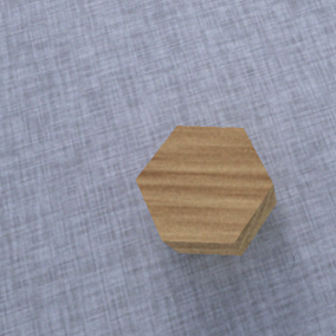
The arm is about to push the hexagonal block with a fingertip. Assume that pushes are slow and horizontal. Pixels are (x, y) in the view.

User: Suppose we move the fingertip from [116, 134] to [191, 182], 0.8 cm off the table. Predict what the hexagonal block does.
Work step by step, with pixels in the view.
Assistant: In the view, it goes mostly right.
The center of mass is at [210, 191]. Projected to the push's height, it's at [212, 195].
The push's line passes through the center of mass.
Pushing right, through the center of mass, slides it with almost no turn.
Answer: It slides along with almost no turn.
